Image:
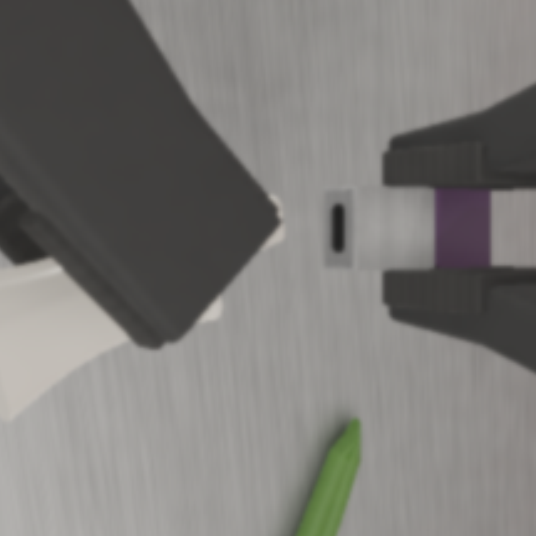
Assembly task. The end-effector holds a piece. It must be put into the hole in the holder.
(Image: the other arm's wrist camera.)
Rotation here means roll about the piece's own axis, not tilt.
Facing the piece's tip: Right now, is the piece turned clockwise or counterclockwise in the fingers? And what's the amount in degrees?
counterclockwise, 22 deg
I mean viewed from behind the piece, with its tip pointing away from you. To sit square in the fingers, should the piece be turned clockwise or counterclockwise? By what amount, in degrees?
counterclockwise, 22 deg
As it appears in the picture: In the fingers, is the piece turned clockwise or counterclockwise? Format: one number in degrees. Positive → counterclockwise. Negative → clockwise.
-22
